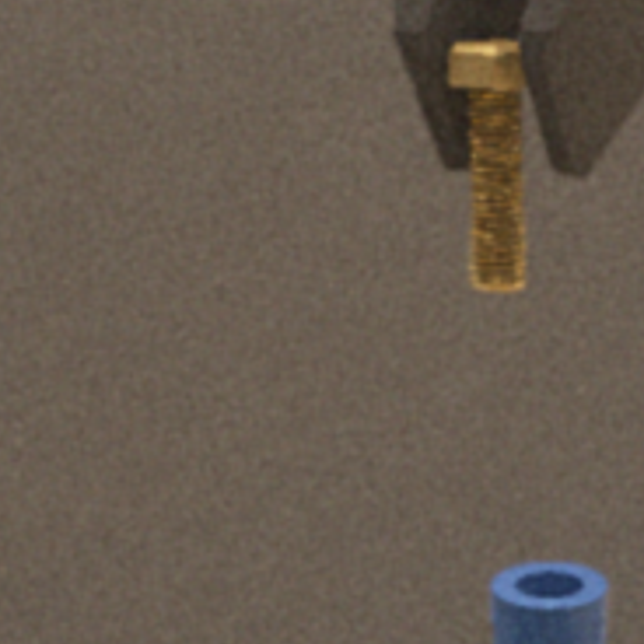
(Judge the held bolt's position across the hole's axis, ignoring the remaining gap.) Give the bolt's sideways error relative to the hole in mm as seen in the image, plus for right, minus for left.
-4.4 mm

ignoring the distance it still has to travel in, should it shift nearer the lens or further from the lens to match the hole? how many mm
nearer the lens, 8.2 mm

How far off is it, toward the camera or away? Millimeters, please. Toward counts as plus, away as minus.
-8.2 mm
